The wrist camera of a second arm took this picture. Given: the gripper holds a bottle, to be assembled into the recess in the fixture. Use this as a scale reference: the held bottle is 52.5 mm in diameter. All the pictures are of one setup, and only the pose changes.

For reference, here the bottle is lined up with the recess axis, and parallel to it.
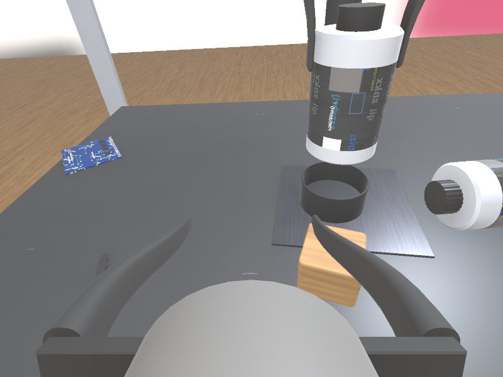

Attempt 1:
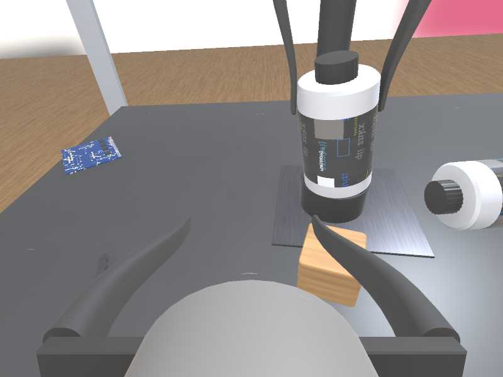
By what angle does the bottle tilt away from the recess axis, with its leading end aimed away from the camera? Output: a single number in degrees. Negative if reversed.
4
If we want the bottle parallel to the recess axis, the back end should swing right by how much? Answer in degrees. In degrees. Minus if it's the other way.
7
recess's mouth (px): (334, 178)
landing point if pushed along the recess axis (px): (335, 183)
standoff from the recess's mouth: 4.9 mm

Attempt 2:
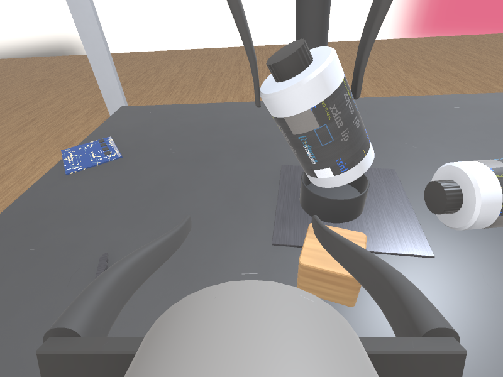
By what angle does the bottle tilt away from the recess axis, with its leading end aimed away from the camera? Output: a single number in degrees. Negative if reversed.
10
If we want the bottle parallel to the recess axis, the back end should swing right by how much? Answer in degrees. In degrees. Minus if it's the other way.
26
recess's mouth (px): (334, 178)
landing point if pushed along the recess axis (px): (336, 185)
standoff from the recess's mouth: 20.1 mm

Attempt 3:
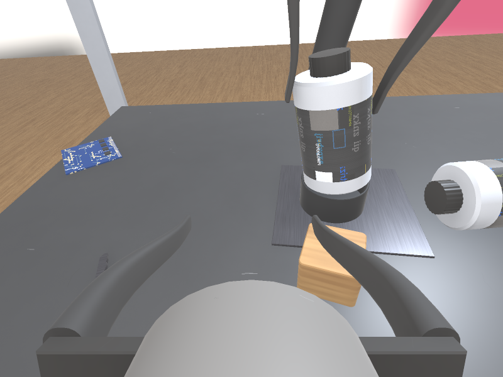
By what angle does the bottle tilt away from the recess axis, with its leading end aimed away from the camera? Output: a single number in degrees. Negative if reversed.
-2
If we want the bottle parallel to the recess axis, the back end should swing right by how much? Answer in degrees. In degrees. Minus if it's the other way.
10
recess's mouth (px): (334, 178)
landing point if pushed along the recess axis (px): (335, 183)
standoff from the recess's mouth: 6.1 mm

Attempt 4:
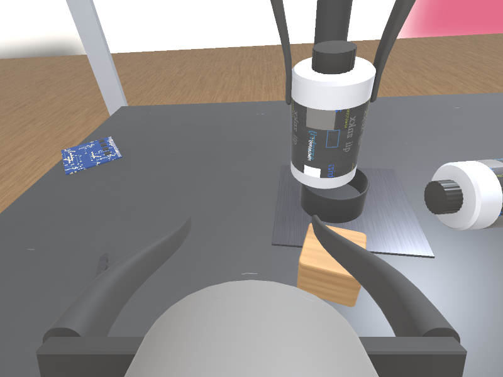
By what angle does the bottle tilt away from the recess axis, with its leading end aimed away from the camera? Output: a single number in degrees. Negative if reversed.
5
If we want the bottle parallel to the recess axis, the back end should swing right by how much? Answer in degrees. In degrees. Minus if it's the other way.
1
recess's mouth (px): (334, 178)
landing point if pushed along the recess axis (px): (321, 179)
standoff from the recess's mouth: 9.8 mm

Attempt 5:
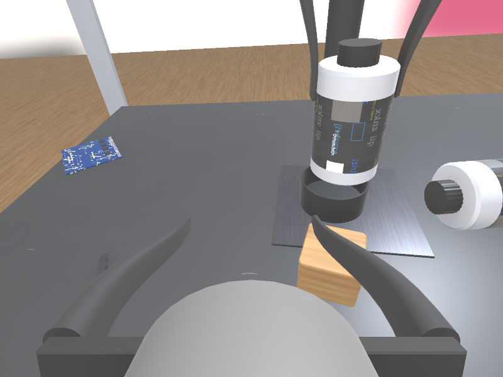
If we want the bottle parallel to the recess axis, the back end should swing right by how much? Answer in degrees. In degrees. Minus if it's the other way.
1
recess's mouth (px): (334, 178)
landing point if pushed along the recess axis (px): (340, 177)
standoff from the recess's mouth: 9.6 mm

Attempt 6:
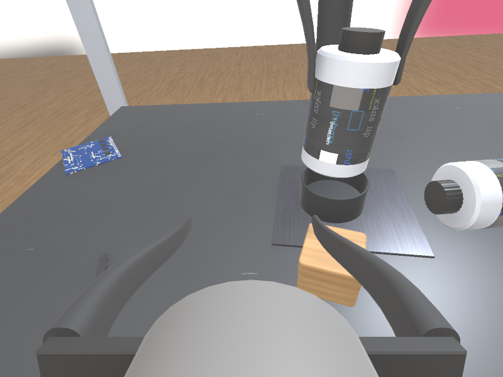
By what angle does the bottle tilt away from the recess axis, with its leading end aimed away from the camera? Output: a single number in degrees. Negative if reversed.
-3
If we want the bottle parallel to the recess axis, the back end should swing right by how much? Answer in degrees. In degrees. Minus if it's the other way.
-4
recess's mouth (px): (334, 178)
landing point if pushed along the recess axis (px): (330, 177)
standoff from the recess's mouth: 16.3 mm

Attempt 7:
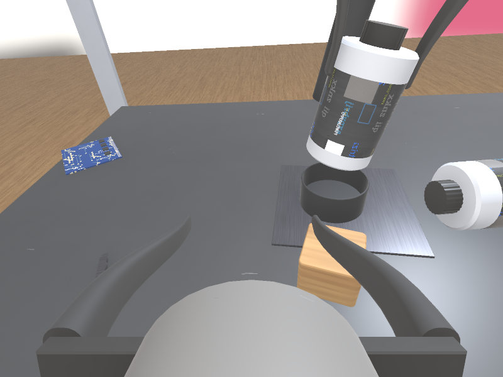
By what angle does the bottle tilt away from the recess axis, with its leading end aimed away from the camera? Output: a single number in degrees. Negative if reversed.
-4
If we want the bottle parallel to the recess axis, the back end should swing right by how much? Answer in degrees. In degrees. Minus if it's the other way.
-11
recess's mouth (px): (334, 178)
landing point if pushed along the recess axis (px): (333, 173)
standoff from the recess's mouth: 19.6 mm
